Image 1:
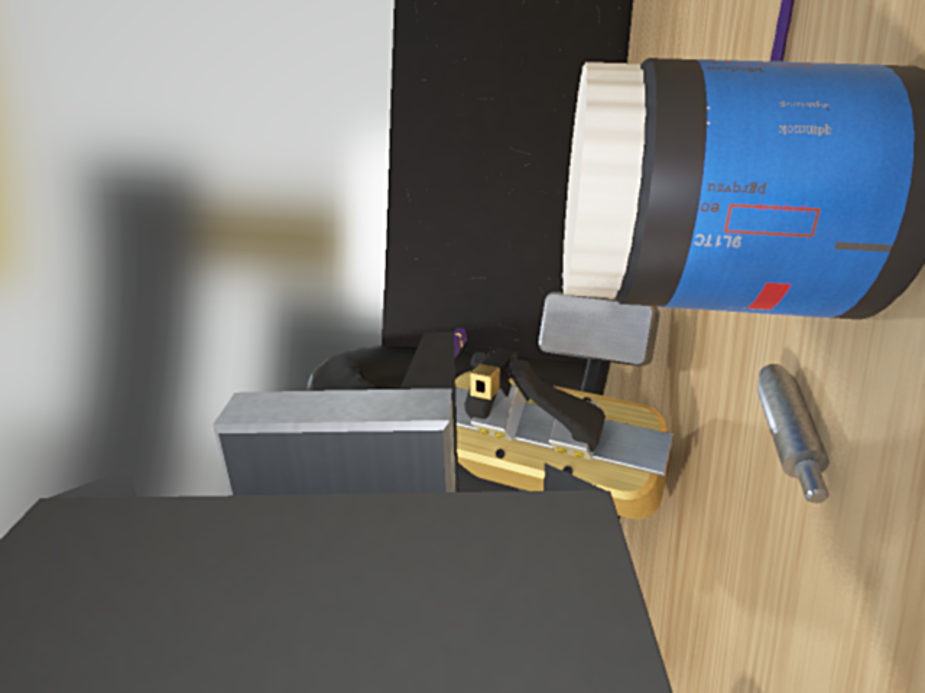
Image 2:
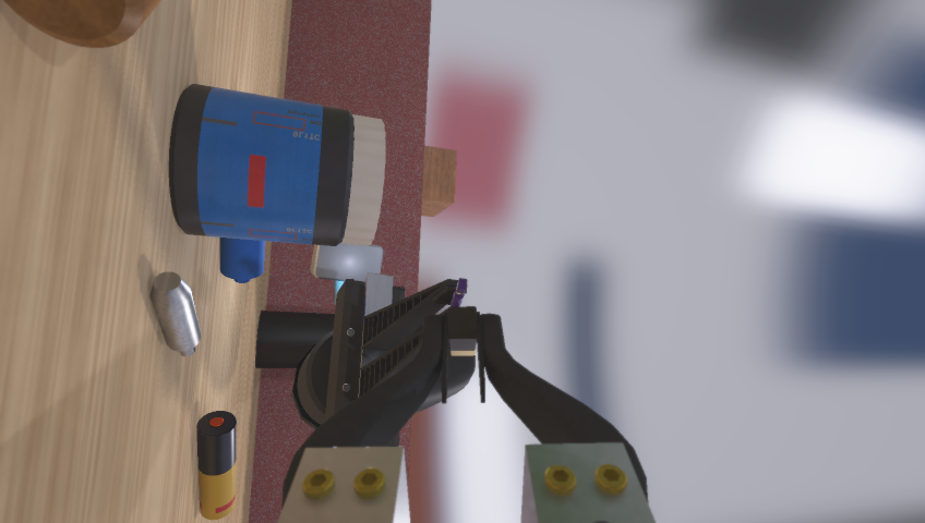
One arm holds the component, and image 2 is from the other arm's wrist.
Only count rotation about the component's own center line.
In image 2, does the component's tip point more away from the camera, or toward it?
toward
